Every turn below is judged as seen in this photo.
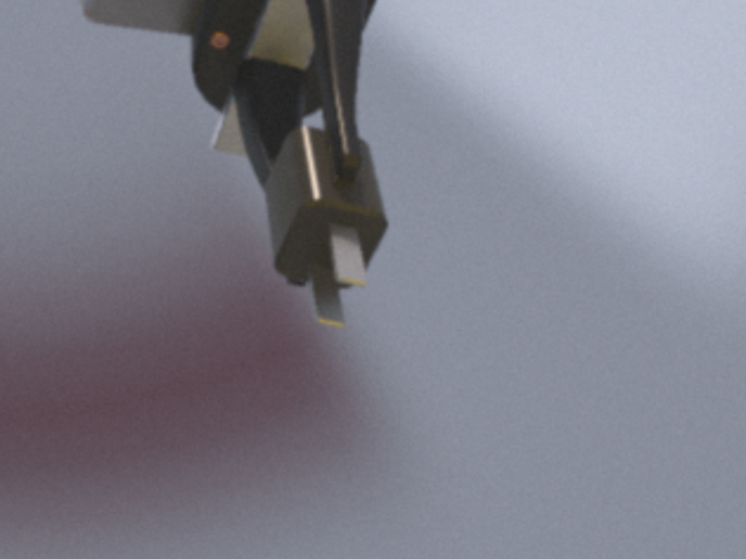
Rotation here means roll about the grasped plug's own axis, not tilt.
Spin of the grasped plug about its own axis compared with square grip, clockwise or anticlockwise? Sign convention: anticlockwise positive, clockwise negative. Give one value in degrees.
-1
